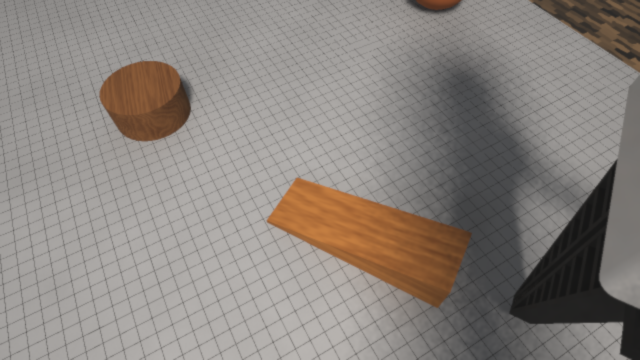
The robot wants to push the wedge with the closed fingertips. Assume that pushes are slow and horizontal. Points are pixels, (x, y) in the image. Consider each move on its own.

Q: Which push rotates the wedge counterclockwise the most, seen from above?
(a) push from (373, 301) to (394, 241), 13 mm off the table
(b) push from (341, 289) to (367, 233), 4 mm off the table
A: (a)

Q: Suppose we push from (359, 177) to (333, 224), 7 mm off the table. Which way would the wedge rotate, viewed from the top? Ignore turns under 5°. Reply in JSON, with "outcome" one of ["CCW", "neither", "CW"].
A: {"outcome": "CCW"}

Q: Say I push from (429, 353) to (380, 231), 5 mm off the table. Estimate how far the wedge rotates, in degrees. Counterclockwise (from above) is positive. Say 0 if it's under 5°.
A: 14

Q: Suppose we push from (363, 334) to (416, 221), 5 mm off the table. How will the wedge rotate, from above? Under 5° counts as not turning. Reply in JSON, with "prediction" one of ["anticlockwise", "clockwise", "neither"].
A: {"prediction": "anticlockwise"}

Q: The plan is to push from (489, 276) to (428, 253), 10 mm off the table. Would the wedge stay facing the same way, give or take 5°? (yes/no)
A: yes

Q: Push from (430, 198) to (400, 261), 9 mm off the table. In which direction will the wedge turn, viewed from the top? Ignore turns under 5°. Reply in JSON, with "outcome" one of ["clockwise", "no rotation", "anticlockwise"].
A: {"outcome": "clockwise"}

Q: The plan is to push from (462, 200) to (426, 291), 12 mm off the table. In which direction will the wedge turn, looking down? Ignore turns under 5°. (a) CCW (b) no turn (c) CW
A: c

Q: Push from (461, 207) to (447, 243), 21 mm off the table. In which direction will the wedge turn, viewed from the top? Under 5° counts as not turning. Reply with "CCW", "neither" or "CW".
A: CW

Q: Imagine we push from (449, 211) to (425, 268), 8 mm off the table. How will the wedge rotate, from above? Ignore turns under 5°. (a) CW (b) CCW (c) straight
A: a

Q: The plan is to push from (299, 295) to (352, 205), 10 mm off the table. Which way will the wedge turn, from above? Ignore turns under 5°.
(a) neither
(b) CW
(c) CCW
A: b
